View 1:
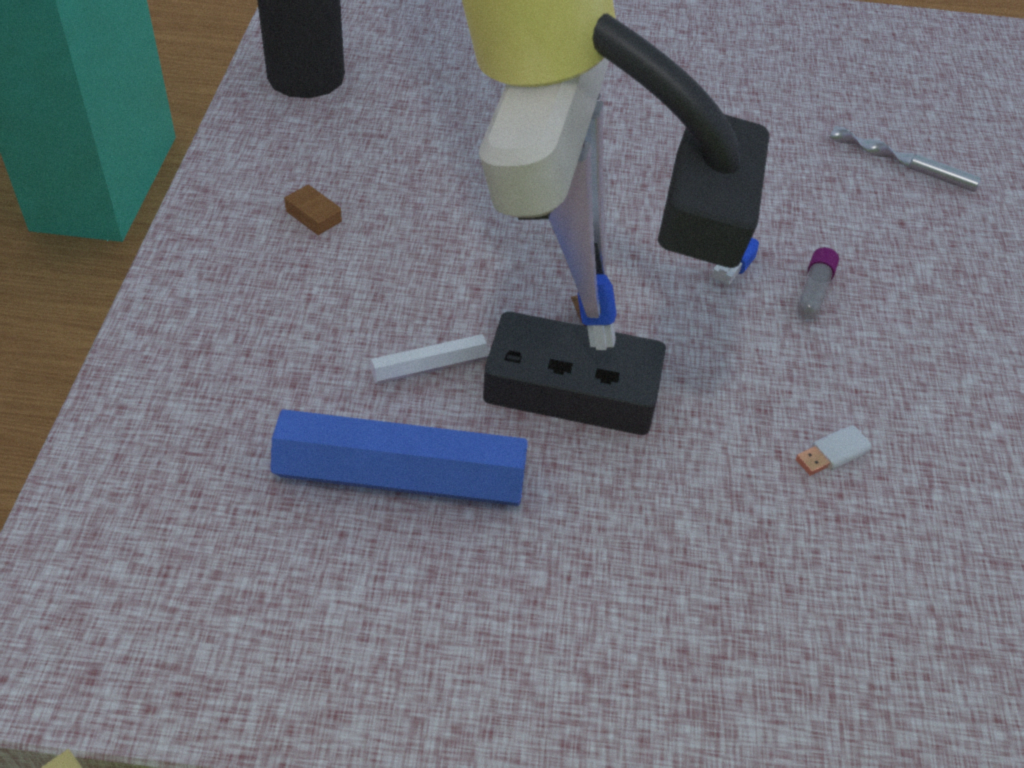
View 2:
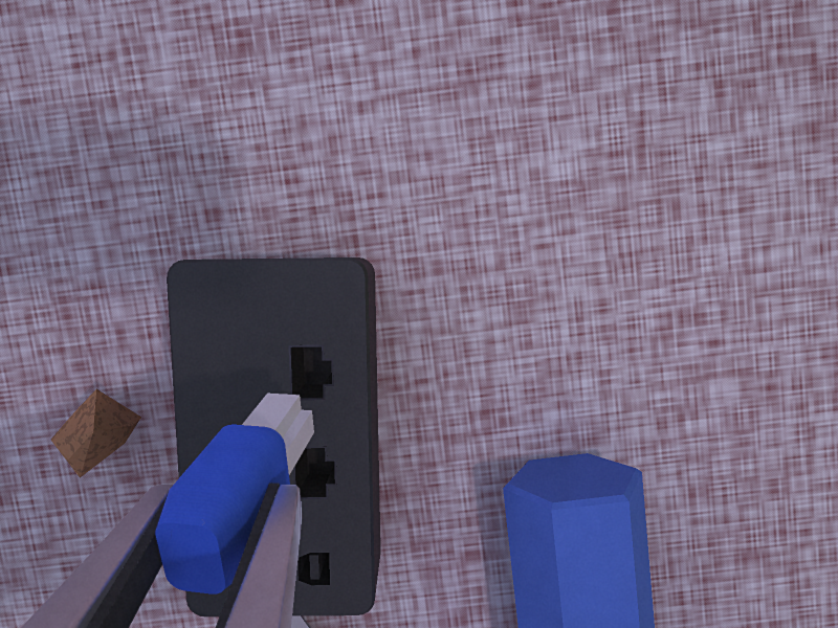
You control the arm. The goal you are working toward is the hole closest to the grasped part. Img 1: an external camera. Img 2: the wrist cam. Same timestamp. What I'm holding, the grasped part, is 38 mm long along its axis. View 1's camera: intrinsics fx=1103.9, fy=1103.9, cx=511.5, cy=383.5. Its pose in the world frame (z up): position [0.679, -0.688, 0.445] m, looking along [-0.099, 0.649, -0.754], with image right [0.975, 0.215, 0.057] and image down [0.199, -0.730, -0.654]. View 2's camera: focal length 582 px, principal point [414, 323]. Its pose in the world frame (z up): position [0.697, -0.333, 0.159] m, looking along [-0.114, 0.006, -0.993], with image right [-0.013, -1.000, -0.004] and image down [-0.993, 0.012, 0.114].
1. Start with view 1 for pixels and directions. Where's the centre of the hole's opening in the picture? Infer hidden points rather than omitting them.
[607, 375]

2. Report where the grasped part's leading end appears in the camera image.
[603, 343]

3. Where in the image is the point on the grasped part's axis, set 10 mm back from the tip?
[600, 327]

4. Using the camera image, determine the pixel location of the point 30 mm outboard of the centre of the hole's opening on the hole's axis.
[614, 335]

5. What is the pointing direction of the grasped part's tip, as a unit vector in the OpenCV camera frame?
[0.17, 0.79, 0.59]

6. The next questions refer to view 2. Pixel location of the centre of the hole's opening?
[307, 372]

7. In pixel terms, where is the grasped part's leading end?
[287, 419]

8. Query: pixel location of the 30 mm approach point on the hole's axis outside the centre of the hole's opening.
[276, 404]

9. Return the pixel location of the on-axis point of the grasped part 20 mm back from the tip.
[244, 481]

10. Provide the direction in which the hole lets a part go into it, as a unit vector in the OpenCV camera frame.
[0.00, -0.11, 0.99]

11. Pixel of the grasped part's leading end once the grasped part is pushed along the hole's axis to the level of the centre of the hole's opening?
[308, 392]

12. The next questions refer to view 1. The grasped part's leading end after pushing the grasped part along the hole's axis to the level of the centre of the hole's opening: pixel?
[597, 373]

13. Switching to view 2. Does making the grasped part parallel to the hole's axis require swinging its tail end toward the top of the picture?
yes

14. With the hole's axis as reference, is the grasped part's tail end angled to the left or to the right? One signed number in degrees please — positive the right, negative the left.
-9

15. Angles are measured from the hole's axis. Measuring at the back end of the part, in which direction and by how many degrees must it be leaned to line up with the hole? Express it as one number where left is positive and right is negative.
-9°

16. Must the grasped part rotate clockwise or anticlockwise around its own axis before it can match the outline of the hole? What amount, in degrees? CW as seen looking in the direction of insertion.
1° anticlockwise

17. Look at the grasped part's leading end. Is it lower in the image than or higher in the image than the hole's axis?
lower

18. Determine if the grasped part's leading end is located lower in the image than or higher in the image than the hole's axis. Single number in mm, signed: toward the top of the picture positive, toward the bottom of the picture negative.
-4.9
